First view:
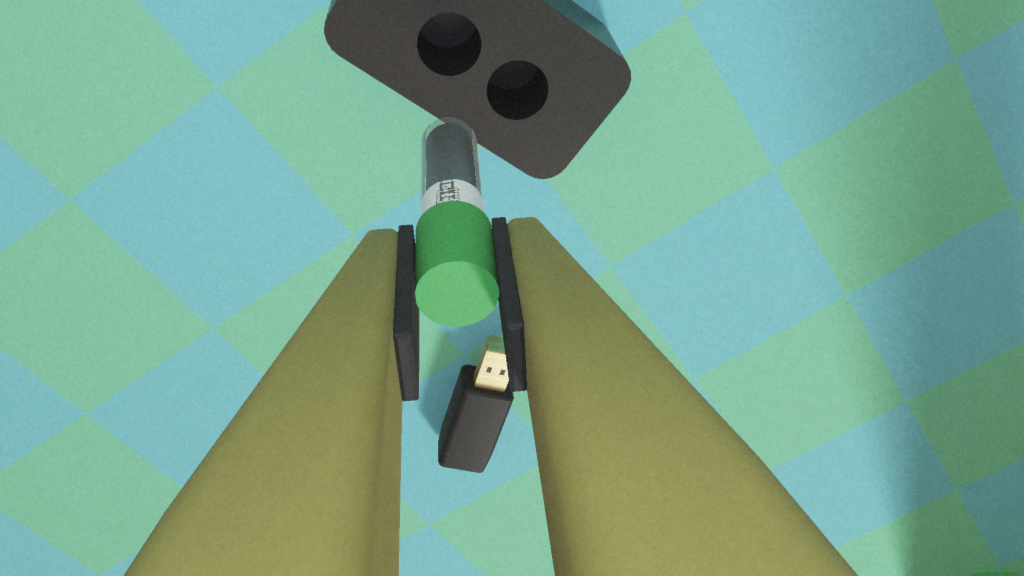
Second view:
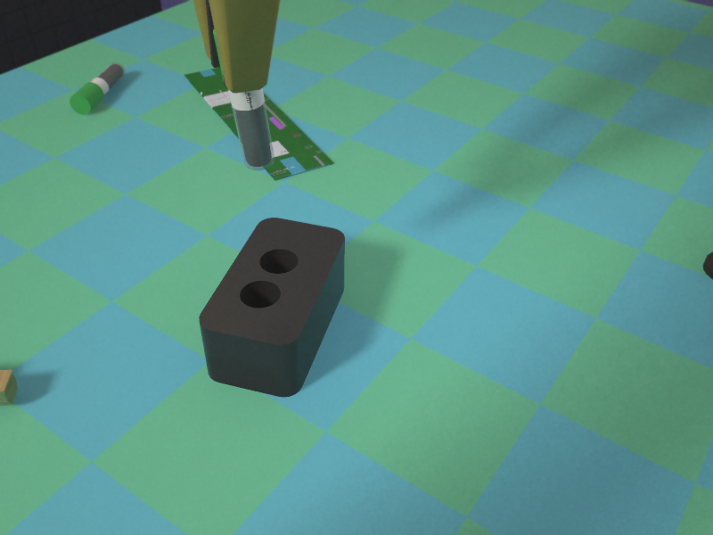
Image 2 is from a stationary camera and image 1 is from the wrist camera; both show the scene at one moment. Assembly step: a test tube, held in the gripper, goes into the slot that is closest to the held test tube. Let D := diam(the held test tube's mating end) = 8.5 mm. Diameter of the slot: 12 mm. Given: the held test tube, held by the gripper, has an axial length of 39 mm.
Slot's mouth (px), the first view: [449, 44]
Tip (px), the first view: [448, 139]
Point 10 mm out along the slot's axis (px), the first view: [450, 62]
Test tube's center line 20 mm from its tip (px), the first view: [452, 210]
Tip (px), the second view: [259, 162]
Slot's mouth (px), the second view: [278, 261]
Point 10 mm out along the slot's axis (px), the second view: [277, 235]
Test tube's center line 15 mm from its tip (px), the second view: [250, 115]
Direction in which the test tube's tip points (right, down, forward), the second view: [0.07, 0.74, 0.67]
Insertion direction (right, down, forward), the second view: [-0.02, 0.76, 0.65]
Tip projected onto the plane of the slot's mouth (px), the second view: [267, 261]
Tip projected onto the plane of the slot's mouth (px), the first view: [443, 62]
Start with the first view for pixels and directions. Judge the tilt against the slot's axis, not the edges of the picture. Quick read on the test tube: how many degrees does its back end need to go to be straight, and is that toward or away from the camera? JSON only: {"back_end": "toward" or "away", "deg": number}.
{"back_end": "toward", "deg": 5}
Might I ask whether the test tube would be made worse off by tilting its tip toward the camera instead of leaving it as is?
Yes
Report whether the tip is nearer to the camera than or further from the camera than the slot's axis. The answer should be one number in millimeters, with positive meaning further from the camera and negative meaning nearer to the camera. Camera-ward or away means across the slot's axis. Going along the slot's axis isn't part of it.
3
